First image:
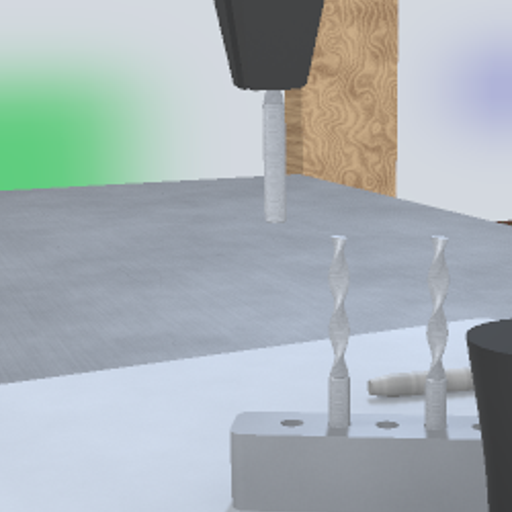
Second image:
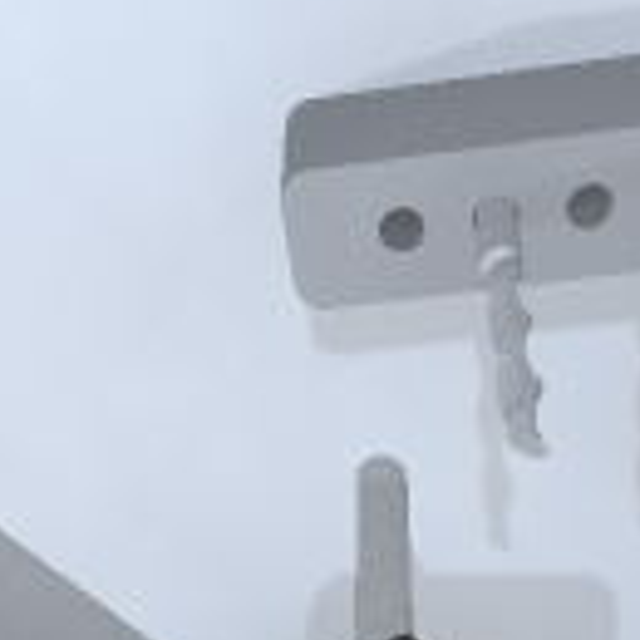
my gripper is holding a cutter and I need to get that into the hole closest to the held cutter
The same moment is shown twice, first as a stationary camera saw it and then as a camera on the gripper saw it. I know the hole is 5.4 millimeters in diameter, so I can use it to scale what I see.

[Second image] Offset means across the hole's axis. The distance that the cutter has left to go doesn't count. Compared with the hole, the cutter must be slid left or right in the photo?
Right
